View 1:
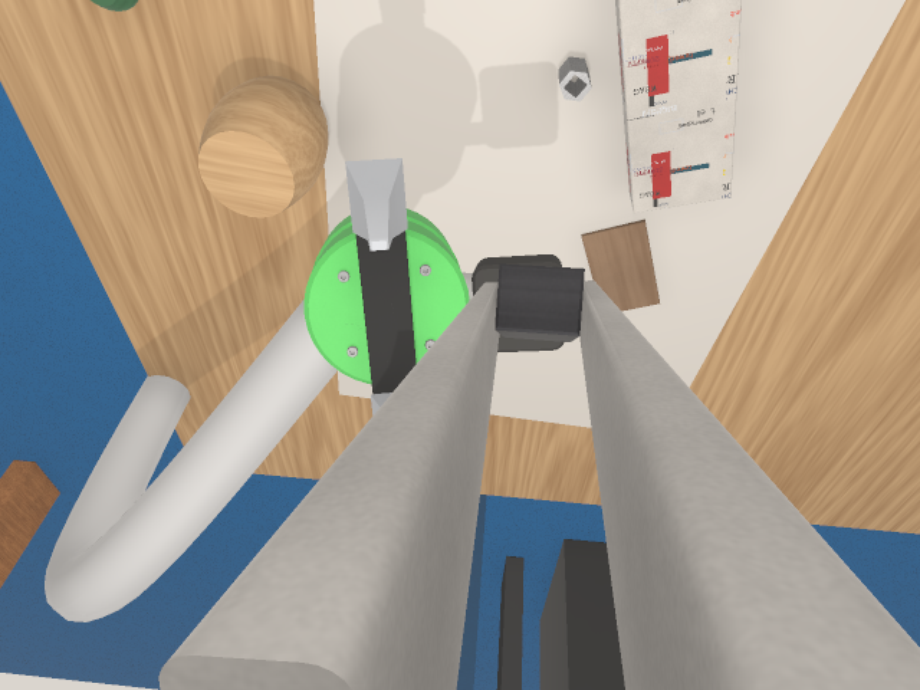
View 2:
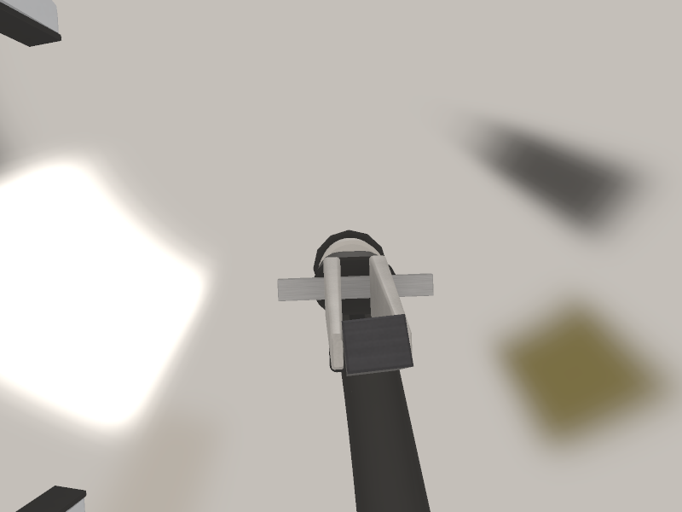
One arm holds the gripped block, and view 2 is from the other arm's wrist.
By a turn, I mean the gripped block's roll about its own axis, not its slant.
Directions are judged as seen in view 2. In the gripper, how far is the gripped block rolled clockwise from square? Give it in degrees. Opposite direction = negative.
-4

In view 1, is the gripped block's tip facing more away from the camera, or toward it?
away

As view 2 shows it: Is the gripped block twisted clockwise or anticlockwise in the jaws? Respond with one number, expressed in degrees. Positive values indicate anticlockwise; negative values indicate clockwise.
4
